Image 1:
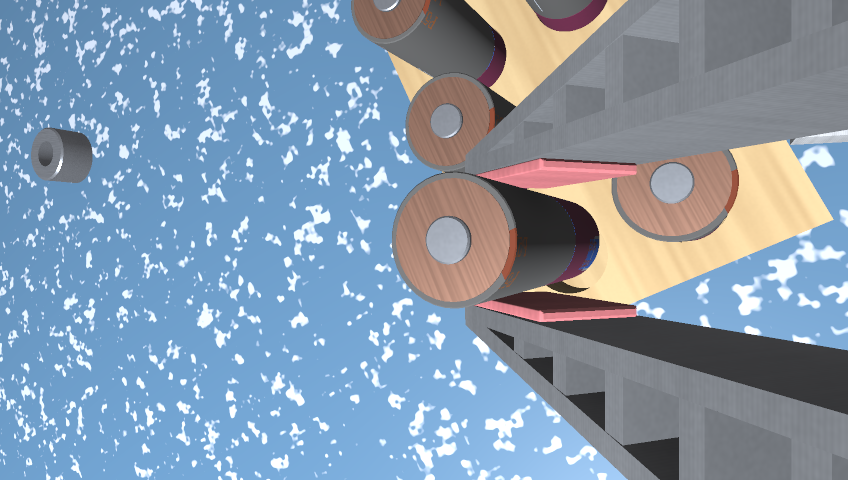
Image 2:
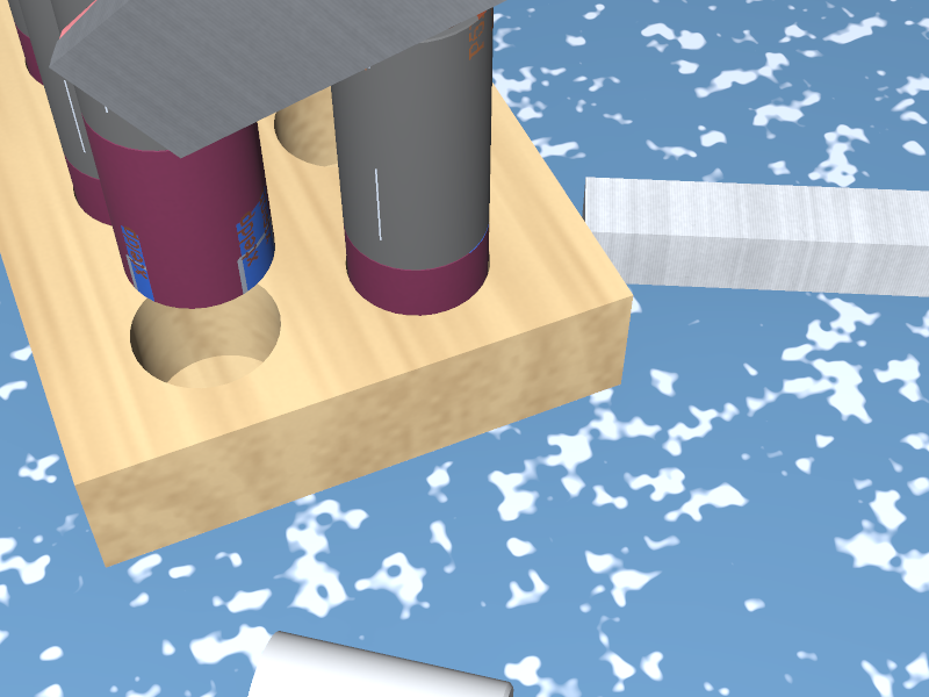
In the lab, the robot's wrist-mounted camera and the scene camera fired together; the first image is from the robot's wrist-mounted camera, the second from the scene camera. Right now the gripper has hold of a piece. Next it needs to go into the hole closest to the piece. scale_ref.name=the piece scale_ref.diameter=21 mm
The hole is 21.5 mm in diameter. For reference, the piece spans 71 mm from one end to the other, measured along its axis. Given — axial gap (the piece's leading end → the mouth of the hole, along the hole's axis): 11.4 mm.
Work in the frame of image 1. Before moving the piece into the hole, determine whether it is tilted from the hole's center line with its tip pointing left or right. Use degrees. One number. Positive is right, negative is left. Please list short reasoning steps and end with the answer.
Tip at [558, 239]
50 mm back along its center line: [494, 240]
If it were straight, that would be at [494, 240]
The difference has a component of 0.0 px right
At about 5.16 px/mm, that's 0.0 / 5.16 = 0.0 mm
Its tail end leans asin(0.0 / 50) = 0° that way
Final answer: 0
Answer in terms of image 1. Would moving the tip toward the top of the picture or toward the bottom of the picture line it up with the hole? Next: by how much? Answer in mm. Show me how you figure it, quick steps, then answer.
Tip at [558, 239], hole at [568, 255]
Gap along the axis ≈ 11.4 mm
Pushed straight in, it lands at [568, 239]
Its miss has a component of 15.2 px toward the top of the picture
Scale that way ≈ 3.57 px/mm
Offset = 15.2 / 3.57 = 4.3 mm
Final answer: 4.3 mm down
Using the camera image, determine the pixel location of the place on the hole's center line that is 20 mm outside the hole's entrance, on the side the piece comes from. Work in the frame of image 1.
[550, 257]
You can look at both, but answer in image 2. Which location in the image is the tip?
[199, 252]
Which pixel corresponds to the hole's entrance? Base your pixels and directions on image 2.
[205, 328]
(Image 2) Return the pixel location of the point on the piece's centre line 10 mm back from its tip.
[189, 202]
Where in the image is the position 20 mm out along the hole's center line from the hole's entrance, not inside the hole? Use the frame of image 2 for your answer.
[184, 232]
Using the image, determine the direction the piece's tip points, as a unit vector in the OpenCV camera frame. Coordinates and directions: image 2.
[0.00, 0.62, 0.78]
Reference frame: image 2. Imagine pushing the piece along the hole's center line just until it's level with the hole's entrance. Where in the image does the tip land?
[210, 305]
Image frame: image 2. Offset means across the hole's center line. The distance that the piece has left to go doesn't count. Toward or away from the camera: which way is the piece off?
Away from the camera
